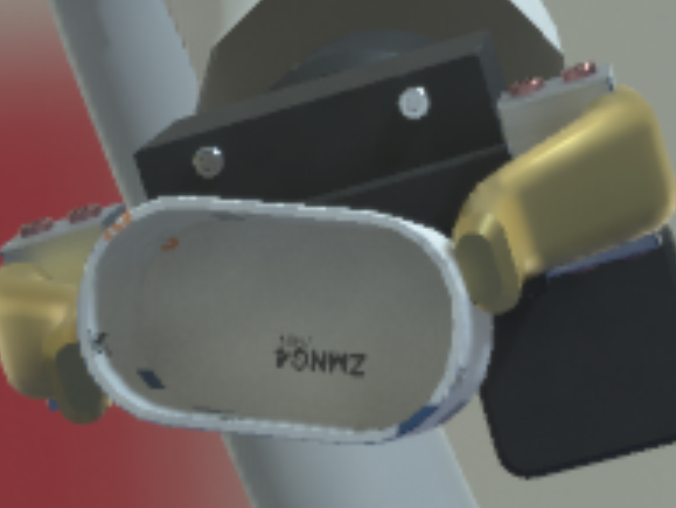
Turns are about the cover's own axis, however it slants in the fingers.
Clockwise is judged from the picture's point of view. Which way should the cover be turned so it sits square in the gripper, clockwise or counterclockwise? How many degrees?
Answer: 20° counterclockwise
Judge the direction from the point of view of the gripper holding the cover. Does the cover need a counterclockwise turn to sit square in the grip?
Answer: No
